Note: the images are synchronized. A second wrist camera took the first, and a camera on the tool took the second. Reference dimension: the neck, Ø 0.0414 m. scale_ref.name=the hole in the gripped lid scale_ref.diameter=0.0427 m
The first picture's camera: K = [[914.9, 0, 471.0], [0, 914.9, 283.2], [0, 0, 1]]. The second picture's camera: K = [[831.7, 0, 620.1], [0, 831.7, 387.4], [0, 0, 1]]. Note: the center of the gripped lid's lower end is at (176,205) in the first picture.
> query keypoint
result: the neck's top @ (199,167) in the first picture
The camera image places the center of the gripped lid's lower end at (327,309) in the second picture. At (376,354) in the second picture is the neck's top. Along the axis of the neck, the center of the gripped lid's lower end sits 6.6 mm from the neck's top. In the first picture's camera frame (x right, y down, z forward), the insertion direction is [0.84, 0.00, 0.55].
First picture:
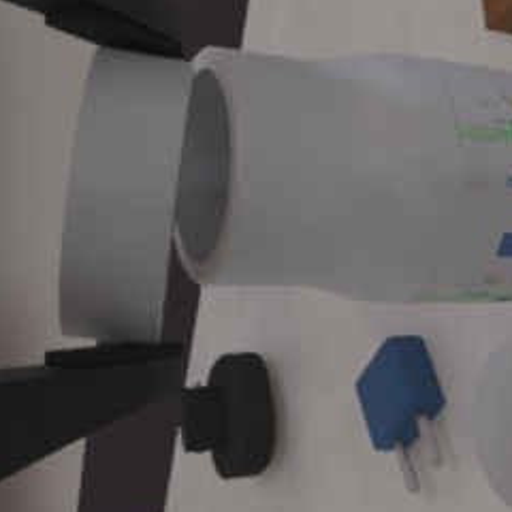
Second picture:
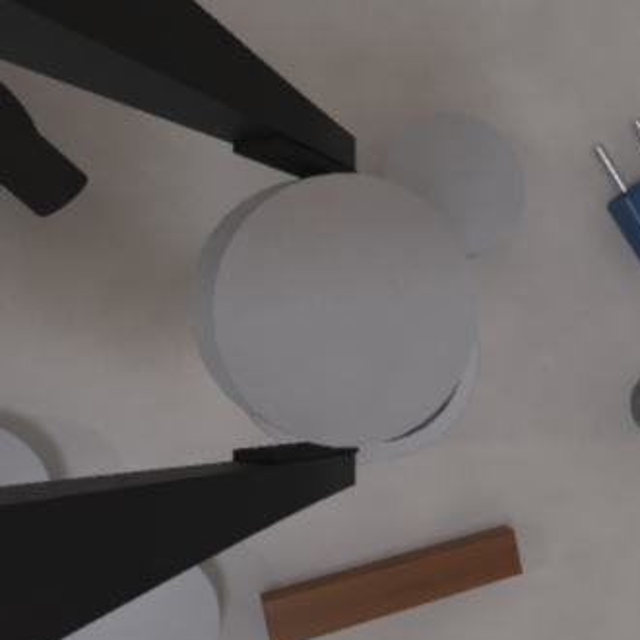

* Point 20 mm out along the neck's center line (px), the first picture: (76,158)
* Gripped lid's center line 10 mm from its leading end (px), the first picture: (110,195)
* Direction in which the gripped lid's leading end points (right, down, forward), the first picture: [0.94, 0.12, 0.31]
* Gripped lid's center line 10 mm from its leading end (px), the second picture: (350,312)
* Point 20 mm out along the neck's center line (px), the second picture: (397,349)
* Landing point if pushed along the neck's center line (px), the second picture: (323,312)
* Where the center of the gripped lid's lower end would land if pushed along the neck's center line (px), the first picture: (216,207)
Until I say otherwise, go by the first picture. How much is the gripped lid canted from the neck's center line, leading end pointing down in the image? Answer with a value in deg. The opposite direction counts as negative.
5
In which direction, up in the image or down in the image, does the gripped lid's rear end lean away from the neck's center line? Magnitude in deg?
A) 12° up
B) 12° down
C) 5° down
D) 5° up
D
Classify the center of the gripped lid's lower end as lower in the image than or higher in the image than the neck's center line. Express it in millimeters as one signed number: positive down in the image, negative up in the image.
6.6
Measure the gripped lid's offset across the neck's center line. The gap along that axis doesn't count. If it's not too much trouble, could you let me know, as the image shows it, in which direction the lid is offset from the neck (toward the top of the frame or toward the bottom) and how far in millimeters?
Toward the bottom of the frame, 6.6 mm
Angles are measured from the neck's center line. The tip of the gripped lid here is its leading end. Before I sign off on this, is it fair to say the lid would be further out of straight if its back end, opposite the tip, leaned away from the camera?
Yes
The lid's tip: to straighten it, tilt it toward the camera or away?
Away, by 16°.
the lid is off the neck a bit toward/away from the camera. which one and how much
toward, 10.5 mm
